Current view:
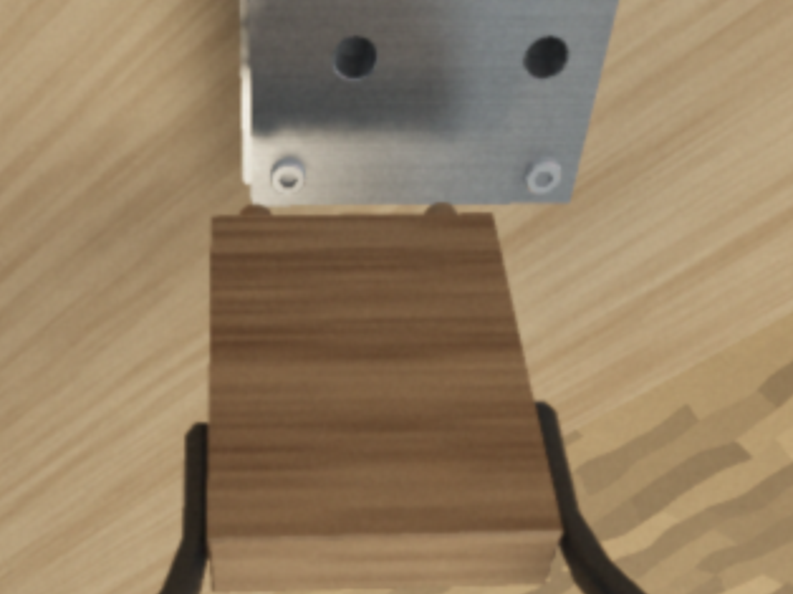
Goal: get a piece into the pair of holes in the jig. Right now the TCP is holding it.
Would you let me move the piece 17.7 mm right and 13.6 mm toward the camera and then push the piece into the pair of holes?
Yes. It's already straight, so go ahead.
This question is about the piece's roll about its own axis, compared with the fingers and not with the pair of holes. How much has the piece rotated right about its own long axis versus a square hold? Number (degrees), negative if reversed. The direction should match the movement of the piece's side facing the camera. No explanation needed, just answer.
4
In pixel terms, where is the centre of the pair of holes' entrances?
[450, 58]
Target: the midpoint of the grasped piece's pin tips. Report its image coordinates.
[347, 214]
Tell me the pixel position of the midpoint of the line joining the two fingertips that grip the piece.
[369, 419]
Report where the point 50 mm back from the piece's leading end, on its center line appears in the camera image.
[373, 471]
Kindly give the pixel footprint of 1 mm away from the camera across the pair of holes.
6.8
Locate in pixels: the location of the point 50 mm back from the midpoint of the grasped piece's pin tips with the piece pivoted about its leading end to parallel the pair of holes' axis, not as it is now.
[373, 471]
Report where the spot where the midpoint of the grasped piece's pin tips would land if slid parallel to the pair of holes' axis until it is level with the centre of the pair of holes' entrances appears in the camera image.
[343, 169]
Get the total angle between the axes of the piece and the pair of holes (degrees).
0 deg
